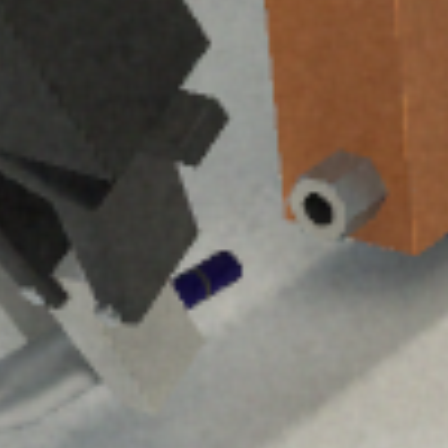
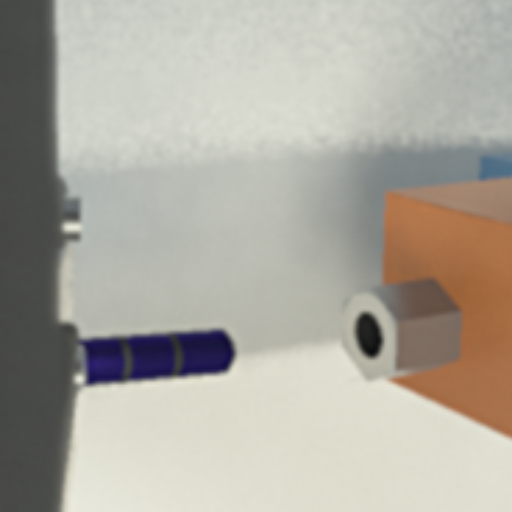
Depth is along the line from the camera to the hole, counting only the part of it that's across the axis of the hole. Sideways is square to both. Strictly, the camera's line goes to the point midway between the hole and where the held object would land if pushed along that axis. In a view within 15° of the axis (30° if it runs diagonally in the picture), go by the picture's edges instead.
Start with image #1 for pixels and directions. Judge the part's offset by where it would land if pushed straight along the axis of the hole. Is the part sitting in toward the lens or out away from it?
out
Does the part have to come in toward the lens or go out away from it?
in
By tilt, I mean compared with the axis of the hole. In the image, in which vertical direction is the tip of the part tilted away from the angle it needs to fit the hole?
Down
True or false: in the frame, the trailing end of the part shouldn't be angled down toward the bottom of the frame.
False
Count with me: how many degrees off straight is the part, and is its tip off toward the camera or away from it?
4 degrees, toward the camera.
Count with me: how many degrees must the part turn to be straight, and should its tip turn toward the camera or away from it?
4 degrees, away from the camera.
